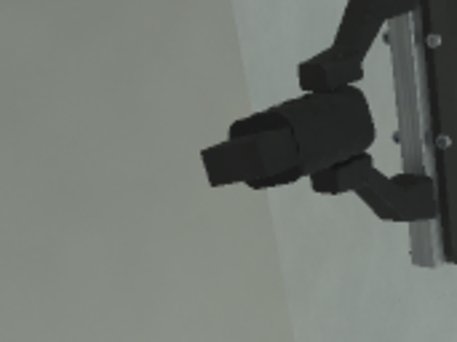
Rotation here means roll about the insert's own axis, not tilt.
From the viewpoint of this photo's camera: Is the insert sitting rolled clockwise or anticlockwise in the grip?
Anticlockwise

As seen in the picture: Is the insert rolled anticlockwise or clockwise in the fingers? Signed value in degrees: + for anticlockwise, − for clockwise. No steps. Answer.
13
